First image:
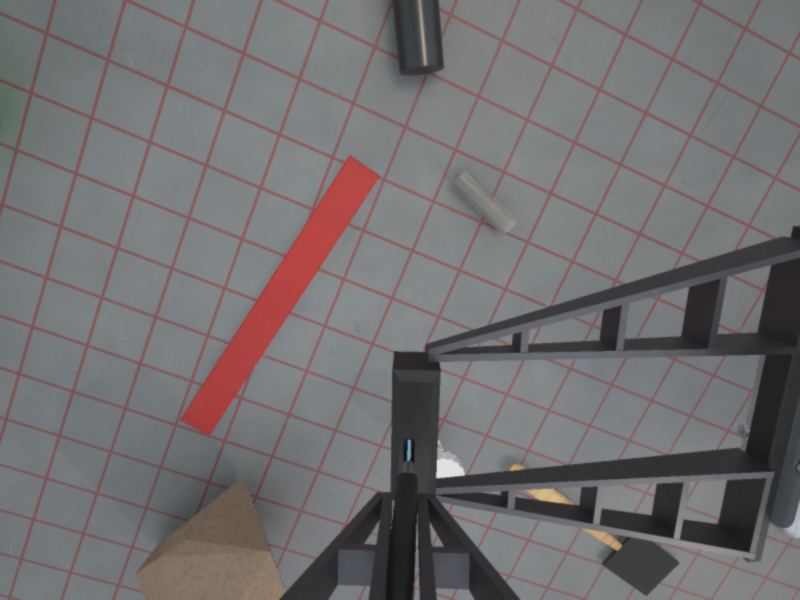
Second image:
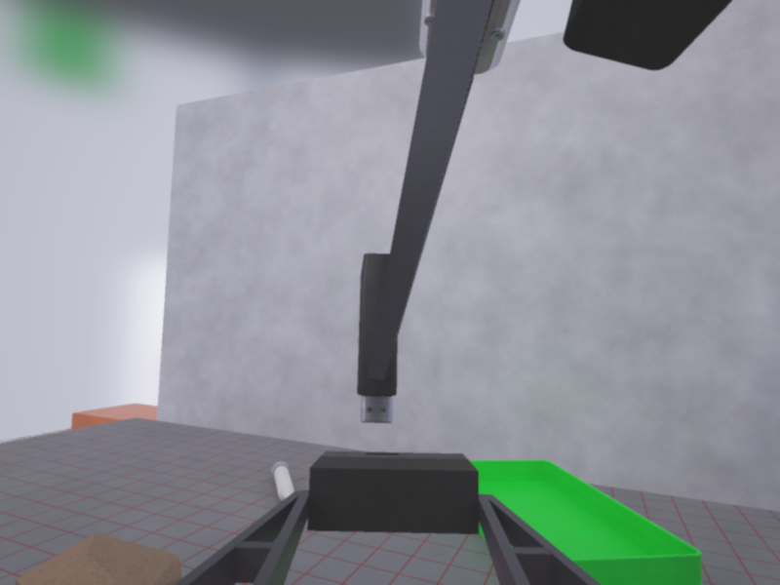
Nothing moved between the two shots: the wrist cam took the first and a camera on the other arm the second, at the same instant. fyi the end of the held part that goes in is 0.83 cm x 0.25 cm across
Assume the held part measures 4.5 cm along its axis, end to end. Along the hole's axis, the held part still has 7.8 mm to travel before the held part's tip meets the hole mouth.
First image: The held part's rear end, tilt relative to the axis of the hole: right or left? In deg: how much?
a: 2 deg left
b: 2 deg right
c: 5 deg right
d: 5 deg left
a
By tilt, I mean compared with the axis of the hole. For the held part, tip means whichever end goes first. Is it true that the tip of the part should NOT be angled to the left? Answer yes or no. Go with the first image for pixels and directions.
no
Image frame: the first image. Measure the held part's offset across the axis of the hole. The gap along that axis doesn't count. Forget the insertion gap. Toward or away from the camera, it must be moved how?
Toward the camera
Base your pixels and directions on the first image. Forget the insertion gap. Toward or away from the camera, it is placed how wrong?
Too far away from the camera
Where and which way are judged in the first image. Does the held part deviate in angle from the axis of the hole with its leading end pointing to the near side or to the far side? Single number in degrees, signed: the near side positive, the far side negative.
0
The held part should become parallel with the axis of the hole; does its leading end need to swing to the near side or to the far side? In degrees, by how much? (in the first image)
0 deg
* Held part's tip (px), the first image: [408, 473]
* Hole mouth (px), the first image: [409, 452]
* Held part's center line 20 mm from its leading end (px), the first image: [404, 525]
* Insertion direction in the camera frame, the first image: [0.02, -0.25, 0.97]
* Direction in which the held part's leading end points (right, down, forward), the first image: [0.06, -0.25, 0.97]
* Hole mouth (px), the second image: [382, 453]
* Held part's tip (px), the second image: [376, 422]
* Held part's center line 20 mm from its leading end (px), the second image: [378, 346]
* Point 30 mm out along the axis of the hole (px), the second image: [384, 337]
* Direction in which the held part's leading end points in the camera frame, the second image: [-0.02, 0.98, -0.20]
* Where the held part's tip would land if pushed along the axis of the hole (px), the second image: [375, 453]
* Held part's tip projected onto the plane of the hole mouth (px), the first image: [408, 457]
